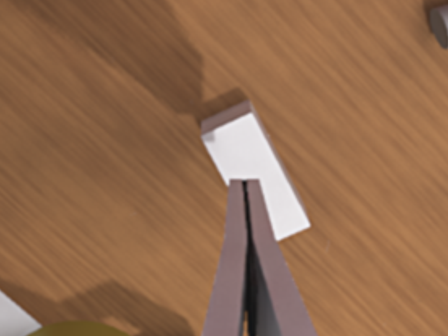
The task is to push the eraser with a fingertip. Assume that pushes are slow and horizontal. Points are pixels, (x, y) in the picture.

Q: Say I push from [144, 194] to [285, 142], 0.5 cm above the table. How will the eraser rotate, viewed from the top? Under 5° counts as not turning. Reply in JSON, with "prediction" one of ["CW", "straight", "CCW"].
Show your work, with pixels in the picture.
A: In the picture, it goes mostly right.
The center of mass is at [255, 173].
The push's line passes above the center of mass.
Pushing right, above the center of mass, turns it clockwise.
Answer: {"prediction": "CW"}
